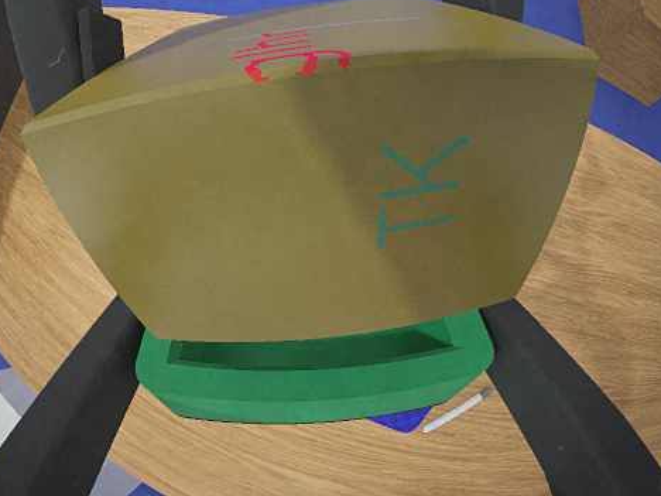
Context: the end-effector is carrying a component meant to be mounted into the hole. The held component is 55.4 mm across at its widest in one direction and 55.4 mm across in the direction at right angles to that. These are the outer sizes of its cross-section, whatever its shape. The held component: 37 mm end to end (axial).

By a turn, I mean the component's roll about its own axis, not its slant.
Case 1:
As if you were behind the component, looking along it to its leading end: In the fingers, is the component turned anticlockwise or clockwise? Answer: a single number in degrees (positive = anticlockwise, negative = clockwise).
-14
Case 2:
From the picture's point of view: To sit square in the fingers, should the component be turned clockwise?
no
